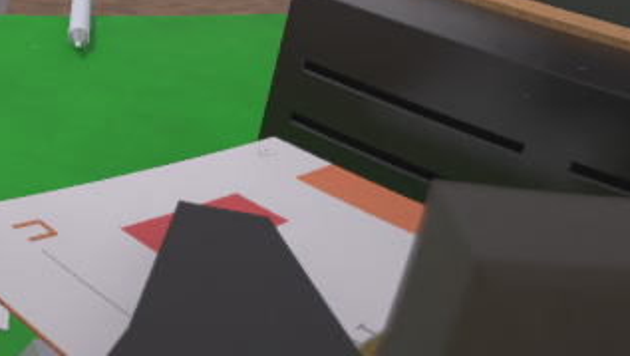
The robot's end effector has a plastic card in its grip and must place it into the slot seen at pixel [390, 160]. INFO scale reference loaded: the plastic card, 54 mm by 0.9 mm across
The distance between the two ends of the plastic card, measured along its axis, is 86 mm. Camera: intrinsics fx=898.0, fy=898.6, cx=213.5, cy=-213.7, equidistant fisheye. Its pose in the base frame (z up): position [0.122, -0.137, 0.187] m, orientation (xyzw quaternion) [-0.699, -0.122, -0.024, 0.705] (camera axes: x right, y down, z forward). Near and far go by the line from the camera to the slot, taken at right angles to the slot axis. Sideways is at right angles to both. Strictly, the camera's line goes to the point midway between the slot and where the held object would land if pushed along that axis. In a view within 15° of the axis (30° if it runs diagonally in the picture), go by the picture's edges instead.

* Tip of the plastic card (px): (382, 189)
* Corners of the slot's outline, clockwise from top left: (292, 112), (503, 202), (500, 210), (290, 120)
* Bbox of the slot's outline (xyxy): [290, 112, 503, 210]
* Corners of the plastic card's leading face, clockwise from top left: (280, 139), (499, 236), (498, 241), (279, 143)
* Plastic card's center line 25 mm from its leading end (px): (310, 221)
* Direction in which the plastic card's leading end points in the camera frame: [0.64, 0.14, 0.75]
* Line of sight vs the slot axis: 31.7 degrees
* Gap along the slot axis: 19.1 mm
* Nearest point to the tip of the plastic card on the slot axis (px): (343, 180)
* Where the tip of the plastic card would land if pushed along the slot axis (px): (427, 167)

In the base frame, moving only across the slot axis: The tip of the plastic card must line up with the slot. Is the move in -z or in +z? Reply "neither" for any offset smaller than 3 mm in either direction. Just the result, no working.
neither

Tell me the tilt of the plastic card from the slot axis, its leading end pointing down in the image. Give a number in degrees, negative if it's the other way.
0.4

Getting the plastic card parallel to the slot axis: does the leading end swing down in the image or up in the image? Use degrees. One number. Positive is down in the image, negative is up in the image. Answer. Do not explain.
-0.4

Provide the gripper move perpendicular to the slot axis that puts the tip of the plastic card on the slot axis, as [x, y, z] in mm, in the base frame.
[-7.3, 4.7, -1.8]

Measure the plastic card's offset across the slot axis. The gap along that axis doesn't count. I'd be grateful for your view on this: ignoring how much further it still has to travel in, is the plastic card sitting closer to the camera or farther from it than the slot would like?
closer

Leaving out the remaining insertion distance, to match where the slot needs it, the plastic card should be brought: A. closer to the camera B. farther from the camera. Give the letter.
B

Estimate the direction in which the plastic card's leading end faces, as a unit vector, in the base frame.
[0.55, 0.84, -0.01]
